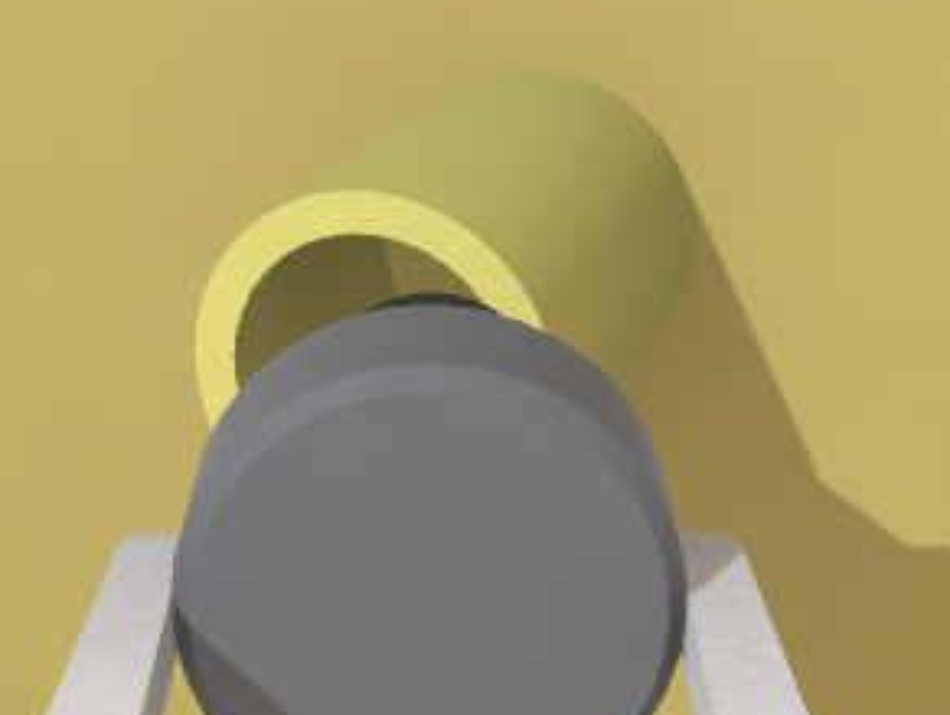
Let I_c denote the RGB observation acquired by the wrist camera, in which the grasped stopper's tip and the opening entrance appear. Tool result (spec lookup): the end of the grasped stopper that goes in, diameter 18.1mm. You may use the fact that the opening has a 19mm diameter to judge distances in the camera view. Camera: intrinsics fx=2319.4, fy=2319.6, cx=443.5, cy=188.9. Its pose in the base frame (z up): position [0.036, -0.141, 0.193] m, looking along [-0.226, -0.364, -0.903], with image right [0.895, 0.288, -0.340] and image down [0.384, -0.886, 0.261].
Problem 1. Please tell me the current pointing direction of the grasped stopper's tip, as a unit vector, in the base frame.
[-0.33, -0.10, -0.94]

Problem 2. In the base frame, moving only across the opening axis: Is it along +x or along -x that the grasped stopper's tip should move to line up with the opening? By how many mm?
-x, 5.2 mm

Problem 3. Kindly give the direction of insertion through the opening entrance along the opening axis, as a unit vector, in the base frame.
[0.00, 0.00, -1.00]

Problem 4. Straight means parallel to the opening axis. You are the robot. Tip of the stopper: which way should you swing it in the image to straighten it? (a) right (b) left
a

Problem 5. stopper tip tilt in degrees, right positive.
-19.9

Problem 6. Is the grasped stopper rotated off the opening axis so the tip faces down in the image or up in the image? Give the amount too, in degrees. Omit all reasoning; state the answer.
up, 0.3 degrees

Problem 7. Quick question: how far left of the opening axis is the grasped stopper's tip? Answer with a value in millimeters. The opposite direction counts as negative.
-5.8

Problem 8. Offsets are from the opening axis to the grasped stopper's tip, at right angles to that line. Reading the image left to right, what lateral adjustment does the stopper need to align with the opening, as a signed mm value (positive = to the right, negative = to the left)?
-5.8 mm

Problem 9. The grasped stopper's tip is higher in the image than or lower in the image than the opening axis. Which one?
higher

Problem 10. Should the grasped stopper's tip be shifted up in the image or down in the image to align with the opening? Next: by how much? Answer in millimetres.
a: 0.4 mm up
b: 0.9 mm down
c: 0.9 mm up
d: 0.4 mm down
b

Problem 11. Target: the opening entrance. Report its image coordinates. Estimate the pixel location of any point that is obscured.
[371, 378]

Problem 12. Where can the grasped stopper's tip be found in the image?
[431, 401]

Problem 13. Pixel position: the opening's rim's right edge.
[514, 396]

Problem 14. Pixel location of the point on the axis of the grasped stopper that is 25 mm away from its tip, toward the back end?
[429, 587]

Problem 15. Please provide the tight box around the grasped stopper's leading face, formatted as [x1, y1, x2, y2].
[317, 293, 546, 507]

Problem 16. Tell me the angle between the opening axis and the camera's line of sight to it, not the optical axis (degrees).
29.7 degrees

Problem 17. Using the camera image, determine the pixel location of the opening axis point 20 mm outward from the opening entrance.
[237, 499]

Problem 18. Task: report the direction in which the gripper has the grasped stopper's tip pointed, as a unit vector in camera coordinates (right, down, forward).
[0.00, -0.28, 0.96]

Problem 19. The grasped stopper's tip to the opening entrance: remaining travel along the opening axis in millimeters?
4.7 mm

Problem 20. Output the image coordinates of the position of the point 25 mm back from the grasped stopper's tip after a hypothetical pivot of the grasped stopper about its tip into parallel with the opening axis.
[260, 572]

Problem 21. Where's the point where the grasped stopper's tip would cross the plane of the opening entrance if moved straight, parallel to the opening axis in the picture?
[458, 375]
